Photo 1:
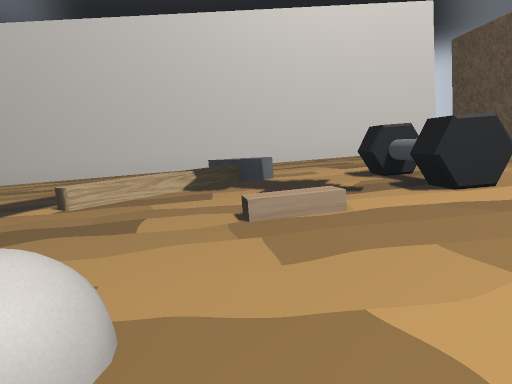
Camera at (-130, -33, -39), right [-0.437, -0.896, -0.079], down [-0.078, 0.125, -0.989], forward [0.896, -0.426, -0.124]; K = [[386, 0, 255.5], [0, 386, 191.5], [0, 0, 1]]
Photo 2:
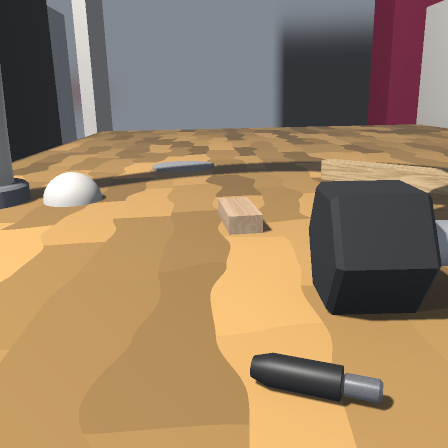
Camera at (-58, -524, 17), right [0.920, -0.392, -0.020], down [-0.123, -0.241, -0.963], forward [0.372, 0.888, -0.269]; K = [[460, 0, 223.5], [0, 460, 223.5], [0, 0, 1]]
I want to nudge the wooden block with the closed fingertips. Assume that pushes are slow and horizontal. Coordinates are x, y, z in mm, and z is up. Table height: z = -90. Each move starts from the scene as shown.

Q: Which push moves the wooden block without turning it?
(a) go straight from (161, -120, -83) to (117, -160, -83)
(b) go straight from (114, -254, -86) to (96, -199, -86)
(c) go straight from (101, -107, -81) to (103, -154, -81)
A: (c)

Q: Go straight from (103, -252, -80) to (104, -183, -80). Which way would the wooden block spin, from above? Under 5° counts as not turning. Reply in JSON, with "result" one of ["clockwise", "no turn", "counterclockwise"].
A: {"result": "no turn"}

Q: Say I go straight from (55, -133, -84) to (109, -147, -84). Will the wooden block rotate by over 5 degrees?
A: Yes.

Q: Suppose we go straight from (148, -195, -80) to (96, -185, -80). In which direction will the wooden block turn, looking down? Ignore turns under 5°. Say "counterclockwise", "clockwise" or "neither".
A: clockwise

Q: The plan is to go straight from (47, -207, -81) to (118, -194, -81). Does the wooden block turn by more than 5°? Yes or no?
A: Yes

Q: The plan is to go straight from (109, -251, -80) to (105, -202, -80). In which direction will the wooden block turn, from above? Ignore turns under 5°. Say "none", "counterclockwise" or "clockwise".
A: none

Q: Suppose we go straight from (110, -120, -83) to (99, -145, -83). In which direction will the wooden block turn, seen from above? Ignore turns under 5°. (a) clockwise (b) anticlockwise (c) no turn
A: b

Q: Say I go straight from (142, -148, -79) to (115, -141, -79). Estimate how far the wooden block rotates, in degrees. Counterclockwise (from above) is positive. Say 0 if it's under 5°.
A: 31

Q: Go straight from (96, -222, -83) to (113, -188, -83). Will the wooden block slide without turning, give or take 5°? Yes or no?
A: No
